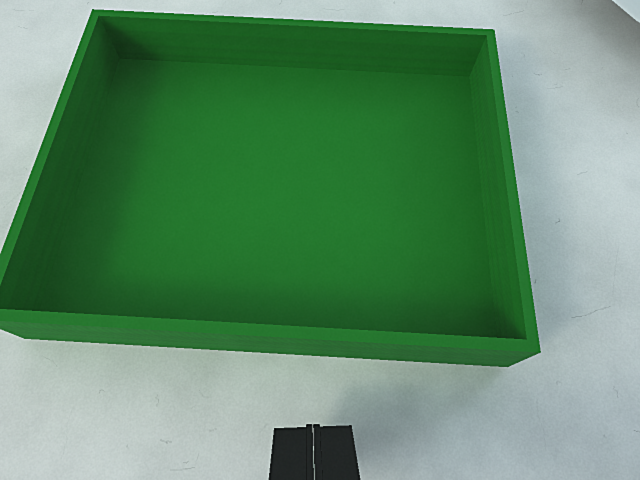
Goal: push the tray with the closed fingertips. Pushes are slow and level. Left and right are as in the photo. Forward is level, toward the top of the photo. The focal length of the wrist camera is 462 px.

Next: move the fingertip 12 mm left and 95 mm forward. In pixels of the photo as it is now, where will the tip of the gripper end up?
[286, 197]

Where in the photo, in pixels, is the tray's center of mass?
[280, 178]

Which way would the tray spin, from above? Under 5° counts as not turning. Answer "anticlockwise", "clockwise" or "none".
none
